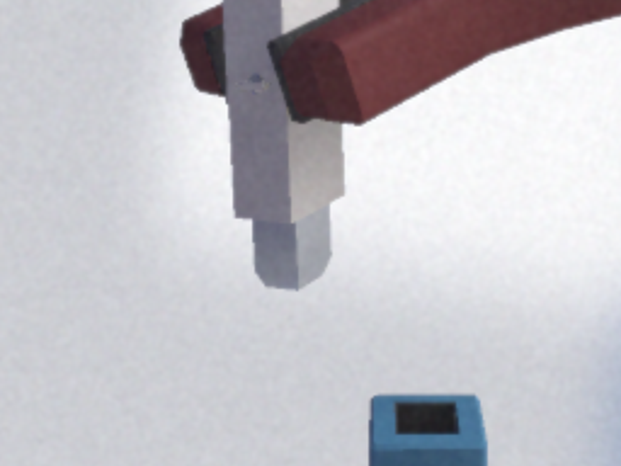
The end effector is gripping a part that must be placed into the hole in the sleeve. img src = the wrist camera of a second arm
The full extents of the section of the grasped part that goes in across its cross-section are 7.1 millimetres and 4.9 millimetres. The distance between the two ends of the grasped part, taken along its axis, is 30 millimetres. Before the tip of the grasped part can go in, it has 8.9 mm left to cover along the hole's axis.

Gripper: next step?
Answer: Roll the part 25 deg anticlockwise, as seen from its tail end. Move the part 12.4 mm to the right and 14.6 mm nearer to the camera. Then guide it straight in.

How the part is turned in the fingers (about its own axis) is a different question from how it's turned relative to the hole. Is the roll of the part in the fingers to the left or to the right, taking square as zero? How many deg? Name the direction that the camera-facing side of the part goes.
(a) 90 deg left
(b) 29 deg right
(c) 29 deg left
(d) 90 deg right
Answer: b

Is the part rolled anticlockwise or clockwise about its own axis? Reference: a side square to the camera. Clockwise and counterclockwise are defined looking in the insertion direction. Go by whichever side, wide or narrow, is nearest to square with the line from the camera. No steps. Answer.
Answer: Clockwise

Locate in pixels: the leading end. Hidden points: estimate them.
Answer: (294, 281)

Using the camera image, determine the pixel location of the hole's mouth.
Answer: (426, 417)

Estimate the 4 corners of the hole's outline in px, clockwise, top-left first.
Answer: (396, 402), (454, 402), (458, 433), (396, 434)

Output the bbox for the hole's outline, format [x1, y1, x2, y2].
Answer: [396, 402, 458, 434]

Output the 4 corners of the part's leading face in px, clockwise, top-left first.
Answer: (265, 287), (291, 271), (322, 275), (297, 290)

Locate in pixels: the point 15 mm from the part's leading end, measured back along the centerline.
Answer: (287, 133)

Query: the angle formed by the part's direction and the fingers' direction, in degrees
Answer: 73

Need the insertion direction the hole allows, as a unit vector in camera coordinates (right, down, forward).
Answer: [0.00, 0.98, 0.19]

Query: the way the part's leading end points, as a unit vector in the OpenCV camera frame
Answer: [0.02, 0.98, 0.22]

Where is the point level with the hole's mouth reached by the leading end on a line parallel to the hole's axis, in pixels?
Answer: (296, 366)

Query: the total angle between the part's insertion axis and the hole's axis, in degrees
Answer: 2
